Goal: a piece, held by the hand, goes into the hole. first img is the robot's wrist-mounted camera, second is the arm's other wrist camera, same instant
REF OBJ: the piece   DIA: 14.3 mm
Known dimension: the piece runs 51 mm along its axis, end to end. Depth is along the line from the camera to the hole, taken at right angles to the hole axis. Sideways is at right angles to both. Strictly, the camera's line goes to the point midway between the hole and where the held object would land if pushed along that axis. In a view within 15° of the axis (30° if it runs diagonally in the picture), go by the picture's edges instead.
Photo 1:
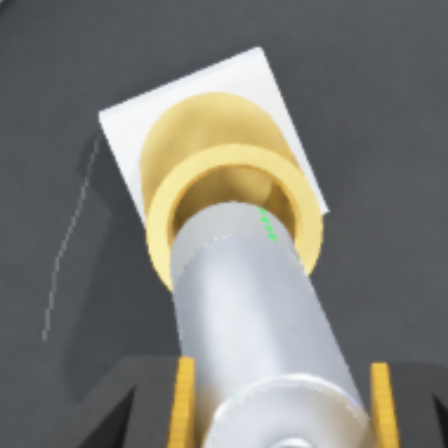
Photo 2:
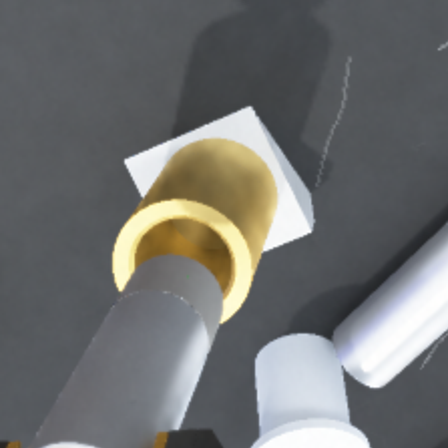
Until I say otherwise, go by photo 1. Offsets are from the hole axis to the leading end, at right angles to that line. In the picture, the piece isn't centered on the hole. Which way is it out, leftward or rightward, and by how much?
Leftward, 1.3 mm
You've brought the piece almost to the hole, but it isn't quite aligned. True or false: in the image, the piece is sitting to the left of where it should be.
True
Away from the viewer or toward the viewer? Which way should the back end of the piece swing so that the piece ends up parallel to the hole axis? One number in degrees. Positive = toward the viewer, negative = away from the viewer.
0
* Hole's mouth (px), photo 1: [234, 230]
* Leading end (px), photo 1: [232, 263]
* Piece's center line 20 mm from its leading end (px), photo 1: [251, 327]
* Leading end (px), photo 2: [174, 301]
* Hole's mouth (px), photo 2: [182, 266]
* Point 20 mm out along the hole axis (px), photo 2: [152, 326]
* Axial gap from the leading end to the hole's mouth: 1.22 cm
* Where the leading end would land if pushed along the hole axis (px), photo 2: [191, 266]
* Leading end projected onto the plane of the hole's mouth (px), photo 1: [223, 231]
